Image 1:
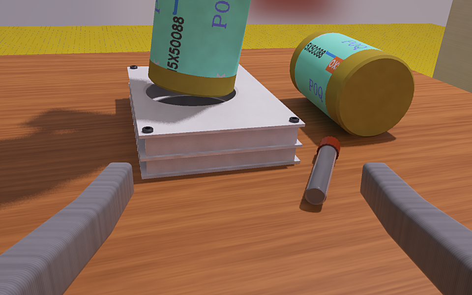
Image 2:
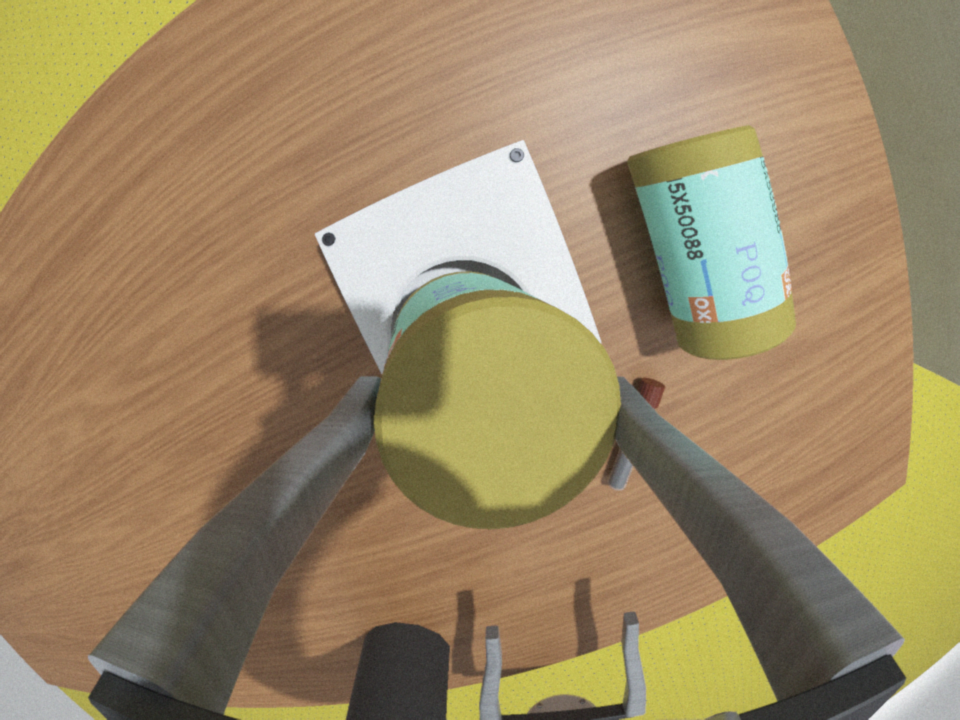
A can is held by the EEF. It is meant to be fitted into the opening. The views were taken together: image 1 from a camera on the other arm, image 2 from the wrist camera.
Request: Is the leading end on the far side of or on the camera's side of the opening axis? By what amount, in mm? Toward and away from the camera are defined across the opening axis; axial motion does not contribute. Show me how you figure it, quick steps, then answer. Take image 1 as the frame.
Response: Image 1: leading end at (191, 83), opening at (191, 89)
Image 2: leading end at (463, 342), opening at (463, 333)
Let g be the gap along the axis, d the offset away from image 1's camera, and s the offset to the right in image 1
s ≈ -0.2 mm
In image 1 it looks 4.6 mm out along the axis: 0.95 g + 0.31 d = 4.6
In image 2 it looks 3.8 mm out along the axis: 0.26 g - 0.91 d - 0.33 s = 3.8
Solving: g = 5.7 mm, d = -2.5 mm
Final answer: Camera's side, 2.5 mm

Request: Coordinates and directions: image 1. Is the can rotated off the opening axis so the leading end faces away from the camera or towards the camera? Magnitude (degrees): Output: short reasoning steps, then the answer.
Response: If it were straight, the can would be seen about 73° from end-on
It's seen about 75° from end-on
Its rear end leans 75 - 73 = 2° away from the camera, so its leading end points towards the camera
Final answer: Towards, 2°
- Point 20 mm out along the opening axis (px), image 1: (191, 64)
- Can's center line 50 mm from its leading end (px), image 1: (201, 17)
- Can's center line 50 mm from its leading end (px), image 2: (478, 372)
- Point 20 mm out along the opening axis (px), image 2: (461, 345)
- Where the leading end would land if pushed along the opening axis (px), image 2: (464, 338)
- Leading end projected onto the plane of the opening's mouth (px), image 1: (191, 90)
